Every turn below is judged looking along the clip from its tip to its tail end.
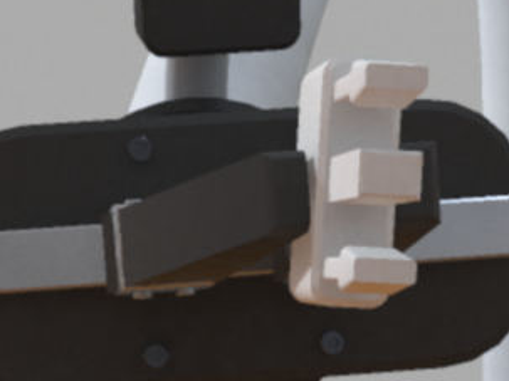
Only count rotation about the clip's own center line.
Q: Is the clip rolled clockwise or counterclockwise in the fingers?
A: Clockwise
